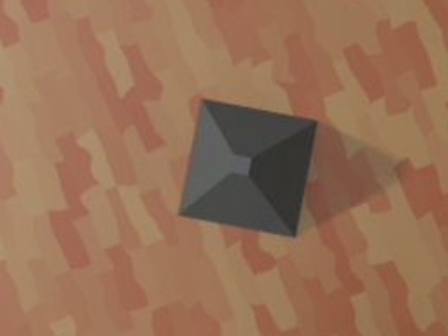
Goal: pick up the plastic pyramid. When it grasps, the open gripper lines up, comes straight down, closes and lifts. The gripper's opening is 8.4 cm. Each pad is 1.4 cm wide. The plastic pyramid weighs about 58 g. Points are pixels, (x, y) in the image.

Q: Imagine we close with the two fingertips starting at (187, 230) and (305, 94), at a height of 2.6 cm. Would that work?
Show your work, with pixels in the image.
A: Way in: clear.
The fingers overlap it by 2.2 cm from their tips.
They meet a corner or a slope.
That's too steep for friction to hold.
Answer: No
